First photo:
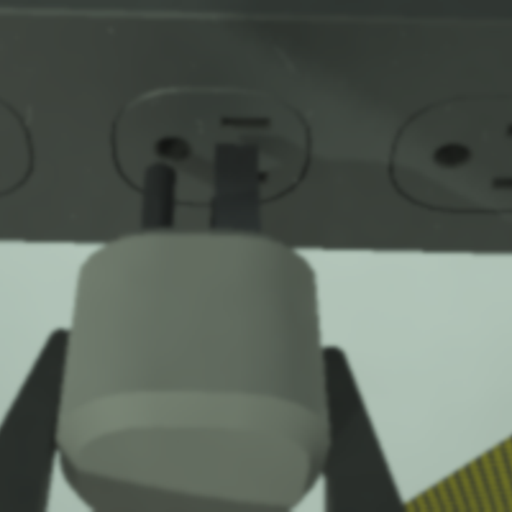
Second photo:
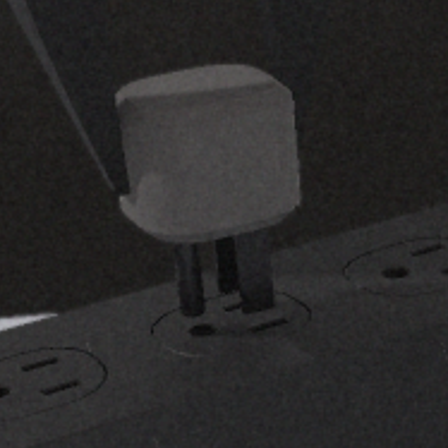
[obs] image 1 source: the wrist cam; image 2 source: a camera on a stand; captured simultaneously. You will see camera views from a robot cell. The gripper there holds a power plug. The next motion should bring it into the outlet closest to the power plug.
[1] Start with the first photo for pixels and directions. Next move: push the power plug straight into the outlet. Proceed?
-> Not yet. Roll the power plug 2.5° counterclockwise, as seen from its tail end. Move the power plug 2 mm right. Then push it straight in.
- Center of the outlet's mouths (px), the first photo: (211, 150)
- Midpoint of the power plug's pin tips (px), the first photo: (199, 171)
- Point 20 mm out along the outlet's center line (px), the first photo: (205, 268)
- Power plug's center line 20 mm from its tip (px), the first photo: (196, 295)
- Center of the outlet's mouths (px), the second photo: (231, 321)
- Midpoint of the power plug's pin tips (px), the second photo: (221, 306)
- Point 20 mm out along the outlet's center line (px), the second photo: (217, 225)
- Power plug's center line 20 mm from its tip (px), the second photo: (210, 207)
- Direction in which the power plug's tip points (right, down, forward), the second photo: [0.11, 0.87, 0.48]
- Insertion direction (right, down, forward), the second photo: [0.13, 0.86, 0.49]
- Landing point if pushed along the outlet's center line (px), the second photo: (224, 324)
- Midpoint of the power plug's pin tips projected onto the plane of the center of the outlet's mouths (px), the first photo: (200, 151)
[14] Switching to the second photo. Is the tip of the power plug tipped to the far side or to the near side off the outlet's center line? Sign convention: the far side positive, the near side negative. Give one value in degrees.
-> -0.4
